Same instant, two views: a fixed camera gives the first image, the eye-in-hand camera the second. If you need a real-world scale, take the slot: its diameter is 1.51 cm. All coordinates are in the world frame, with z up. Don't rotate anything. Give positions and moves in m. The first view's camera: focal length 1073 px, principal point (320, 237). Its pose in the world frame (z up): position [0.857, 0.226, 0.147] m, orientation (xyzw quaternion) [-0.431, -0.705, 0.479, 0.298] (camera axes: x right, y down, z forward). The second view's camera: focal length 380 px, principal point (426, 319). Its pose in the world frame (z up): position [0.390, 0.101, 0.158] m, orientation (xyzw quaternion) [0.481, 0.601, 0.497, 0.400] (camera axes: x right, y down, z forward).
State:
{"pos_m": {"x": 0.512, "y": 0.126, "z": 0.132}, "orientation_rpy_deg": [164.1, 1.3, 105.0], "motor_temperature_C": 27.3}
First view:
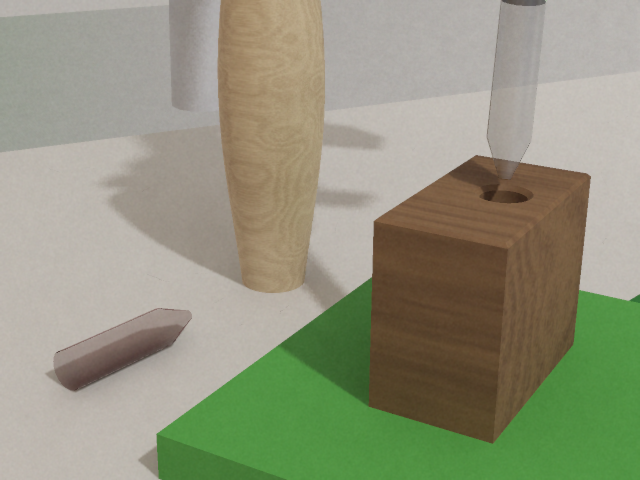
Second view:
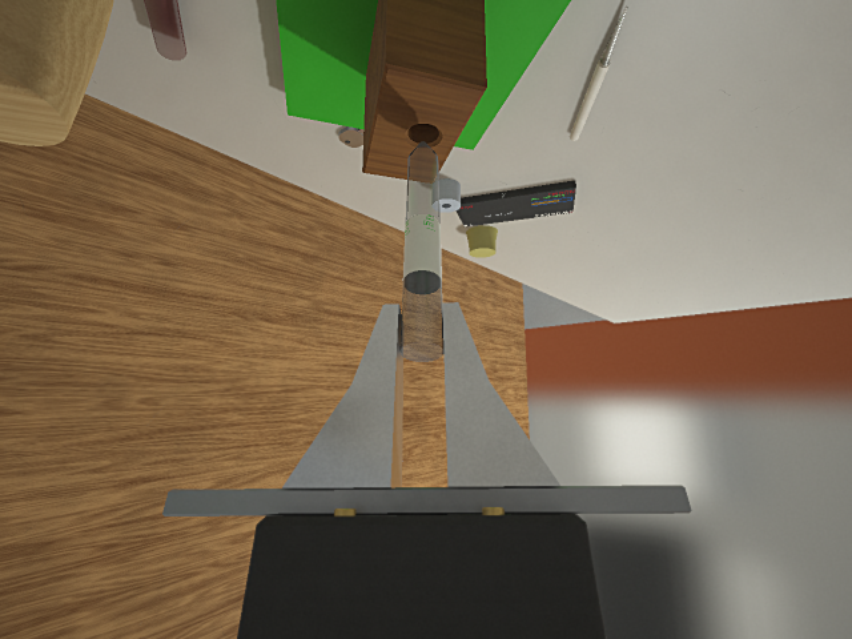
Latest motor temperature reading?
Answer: 27.3 C
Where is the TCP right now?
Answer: {"x": 0.512, "y": 0.126, "z": 0.132}
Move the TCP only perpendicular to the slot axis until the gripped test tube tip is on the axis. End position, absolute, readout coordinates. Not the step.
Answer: {"x": 0.512, "y": 0.126, "z": 0.132}
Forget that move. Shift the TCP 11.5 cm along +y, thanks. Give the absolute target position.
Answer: {"x": 0.512, "y": 0.241, "z": 0.132}
